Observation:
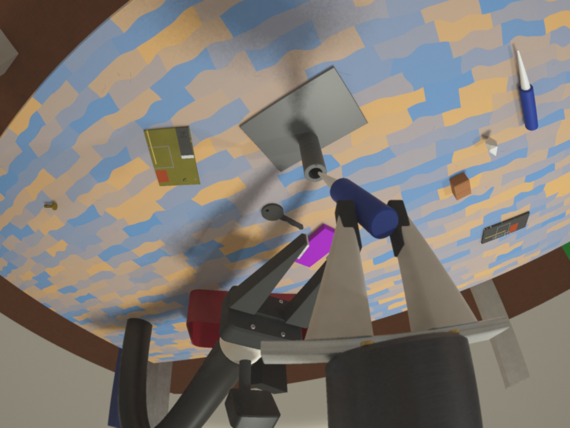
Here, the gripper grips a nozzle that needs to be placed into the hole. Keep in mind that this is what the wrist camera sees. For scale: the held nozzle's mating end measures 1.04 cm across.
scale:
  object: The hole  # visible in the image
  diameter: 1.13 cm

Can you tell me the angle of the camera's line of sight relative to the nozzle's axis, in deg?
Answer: 23°

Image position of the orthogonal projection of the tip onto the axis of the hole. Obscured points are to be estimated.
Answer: [316, 179]

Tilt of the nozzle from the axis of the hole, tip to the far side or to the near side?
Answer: far side

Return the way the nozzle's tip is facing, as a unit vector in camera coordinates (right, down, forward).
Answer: [-0.22, -0.36, 0.91]

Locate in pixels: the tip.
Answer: [319, 173]

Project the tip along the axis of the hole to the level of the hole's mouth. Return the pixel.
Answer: [317, 167]

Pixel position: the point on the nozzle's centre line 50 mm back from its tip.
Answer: [345, 192]

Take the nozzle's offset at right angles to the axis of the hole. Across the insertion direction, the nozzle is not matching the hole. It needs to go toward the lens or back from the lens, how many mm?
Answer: Back from the lens, 5 mm.

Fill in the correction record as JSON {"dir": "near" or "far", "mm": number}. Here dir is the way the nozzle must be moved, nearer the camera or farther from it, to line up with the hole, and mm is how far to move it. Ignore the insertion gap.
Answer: {"dir": "far", "mm": 5}

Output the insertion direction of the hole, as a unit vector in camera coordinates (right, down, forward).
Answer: [-0.06, -0.71, 0.70]

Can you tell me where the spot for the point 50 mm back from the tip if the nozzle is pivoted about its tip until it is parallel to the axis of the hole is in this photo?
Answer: [329, 221]

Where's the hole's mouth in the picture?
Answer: [315, 173]
